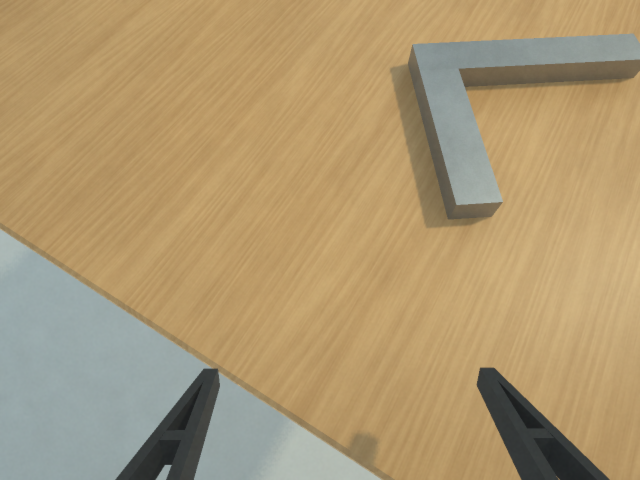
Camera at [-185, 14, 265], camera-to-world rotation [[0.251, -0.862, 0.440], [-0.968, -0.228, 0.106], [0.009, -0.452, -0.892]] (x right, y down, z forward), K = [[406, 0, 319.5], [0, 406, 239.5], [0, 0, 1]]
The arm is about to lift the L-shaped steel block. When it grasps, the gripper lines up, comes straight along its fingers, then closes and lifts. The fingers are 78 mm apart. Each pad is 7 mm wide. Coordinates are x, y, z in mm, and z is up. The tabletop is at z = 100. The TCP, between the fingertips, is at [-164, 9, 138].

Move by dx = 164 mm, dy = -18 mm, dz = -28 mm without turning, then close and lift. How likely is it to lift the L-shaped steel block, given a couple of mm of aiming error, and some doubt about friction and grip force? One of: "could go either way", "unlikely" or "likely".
likely

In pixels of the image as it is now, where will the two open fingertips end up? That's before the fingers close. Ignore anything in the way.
[371, 83] and [517, 84]

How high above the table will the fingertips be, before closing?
10 mm
